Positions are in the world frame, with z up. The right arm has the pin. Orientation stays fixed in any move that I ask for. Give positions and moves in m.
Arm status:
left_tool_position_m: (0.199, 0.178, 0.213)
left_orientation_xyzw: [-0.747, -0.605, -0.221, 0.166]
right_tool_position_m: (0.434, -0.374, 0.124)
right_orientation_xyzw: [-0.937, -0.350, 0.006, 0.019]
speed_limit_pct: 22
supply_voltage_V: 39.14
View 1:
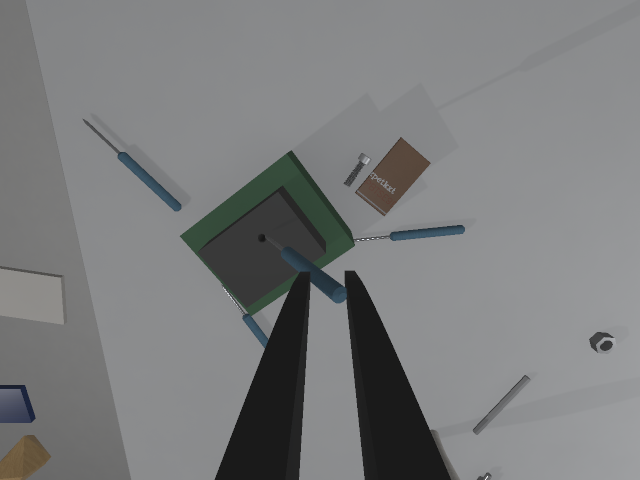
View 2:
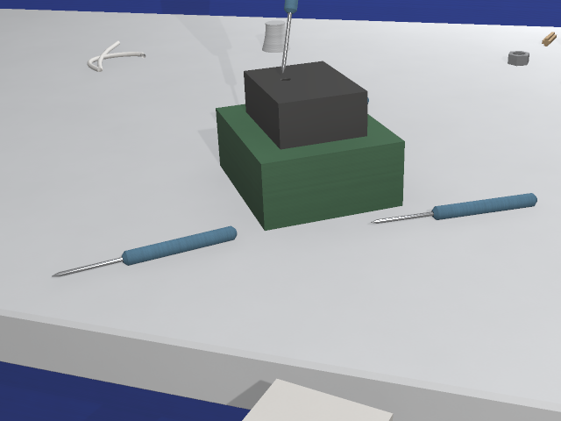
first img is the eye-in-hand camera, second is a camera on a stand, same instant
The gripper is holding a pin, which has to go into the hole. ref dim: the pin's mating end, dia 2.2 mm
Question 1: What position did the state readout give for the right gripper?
(0.434, -0.374, 0.124)
